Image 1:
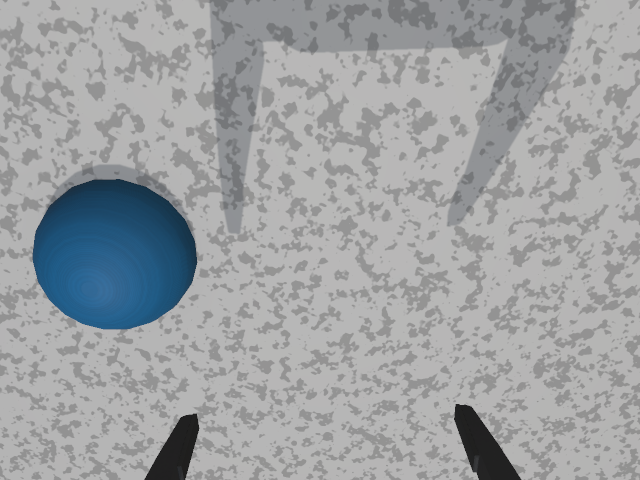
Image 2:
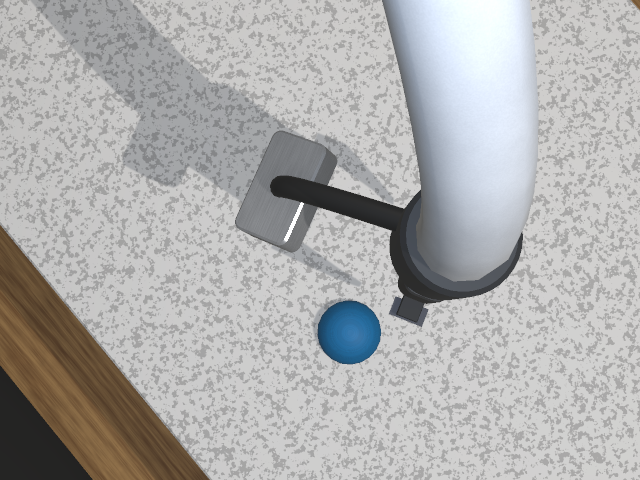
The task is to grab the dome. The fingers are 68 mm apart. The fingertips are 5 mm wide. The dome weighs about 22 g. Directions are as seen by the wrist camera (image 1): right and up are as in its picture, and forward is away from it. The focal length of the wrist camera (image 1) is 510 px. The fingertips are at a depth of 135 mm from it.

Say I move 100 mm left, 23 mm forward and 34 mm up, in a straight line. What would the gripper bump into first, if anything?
The dome
